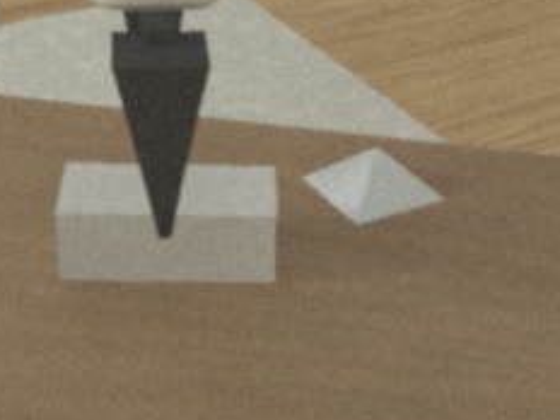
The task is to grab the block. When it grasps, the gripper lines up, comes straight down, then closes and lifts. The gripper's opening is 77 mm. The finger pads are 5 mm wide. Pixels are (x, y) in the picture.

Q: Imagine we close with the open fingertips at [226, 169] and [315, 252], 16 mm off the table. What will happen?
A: It slips out as the fingers close.
